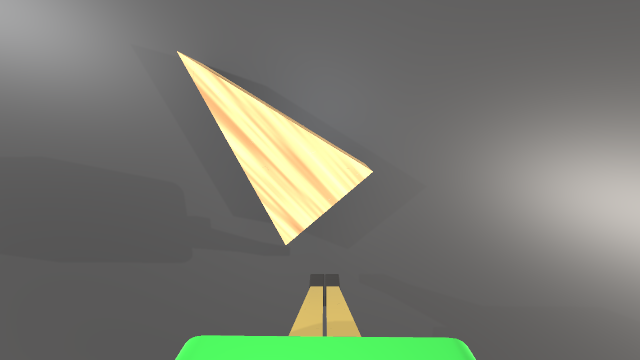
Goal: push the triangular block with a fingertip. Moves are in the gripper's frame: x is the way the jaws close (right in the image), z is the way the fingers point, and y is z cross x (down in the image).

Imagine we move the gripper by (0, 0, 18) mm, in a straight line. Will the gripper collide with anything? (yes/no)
no
